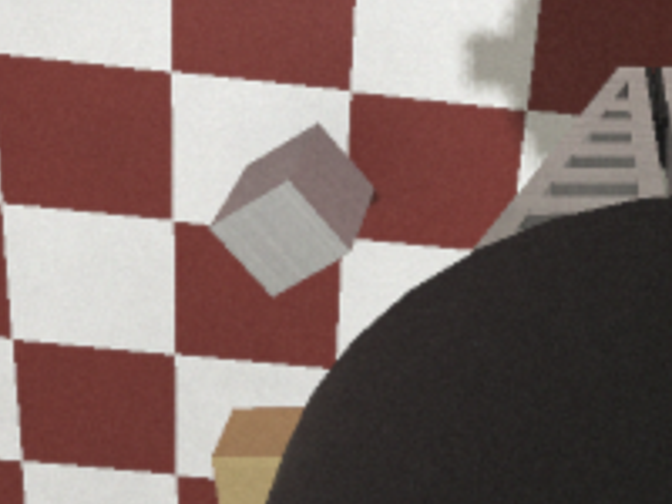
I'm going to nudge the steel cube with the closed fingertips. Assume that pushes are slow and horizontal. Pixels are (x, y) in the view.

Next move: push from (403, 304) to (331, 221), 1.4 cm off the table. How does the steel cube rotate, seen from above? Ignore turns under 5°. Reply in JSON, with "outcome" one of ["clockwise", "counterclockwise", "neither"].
{"outcome": "counterclockwise"}
